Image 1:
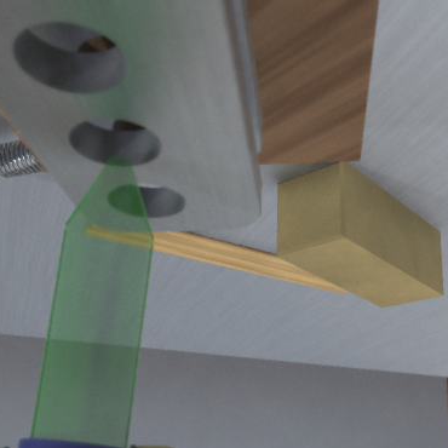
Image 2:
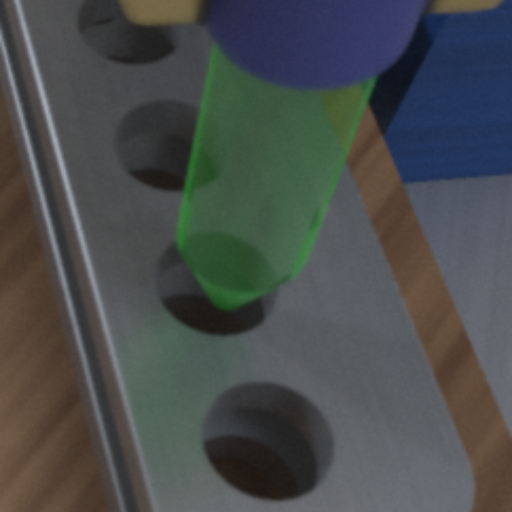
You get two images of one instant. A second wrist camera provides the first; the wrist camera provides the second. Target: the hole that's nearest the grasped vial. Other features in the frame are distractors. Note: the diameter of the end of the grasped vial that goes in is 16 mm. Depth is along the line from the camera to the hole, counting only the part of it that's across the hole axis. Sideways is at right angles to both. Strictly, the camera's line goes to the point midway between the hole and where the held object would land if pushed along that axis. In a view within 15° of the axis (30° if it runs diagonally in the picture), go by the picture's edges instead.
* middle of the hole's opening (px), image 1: (115, 143)
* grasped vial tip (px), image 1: (120, 162)
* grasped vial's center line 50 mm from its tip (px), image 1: (81, 430)
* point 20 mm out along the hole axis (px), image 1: (109, 247)
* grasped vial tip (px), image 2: (226, 296)
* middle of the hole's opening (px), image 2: (216, 282)
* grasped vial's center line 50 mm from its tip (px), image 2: (301, 31)
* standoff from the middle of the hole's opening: 1.8 mm
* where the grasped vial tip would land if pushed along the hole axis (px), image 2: (223, 303)
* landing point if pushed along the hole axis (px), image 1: (121, 153)

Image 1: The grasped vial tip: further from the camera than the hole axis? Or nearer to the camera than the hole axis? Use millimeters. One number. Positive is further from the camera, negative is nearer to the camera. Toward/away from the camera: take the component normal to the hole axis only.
3.2

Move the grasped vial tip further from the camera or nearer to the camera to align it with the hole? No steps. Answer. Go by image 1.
nearer

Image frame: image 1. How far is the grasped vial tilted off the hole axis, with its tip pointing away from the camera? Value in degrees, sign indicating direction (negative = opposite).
-1

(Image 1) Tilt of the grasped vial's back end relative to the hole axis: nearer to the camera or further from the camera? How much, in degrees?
further, 1°

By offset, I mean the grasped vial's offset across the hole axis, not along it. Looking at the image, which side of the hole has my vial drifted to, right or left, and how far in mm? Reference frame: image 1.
Right, 1.0 mm

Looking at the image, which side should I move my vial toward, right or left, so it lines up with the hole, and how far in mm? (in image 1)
Left, 1.0 mm

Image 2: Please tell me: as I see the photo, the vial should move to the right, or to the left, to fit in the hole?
To the left
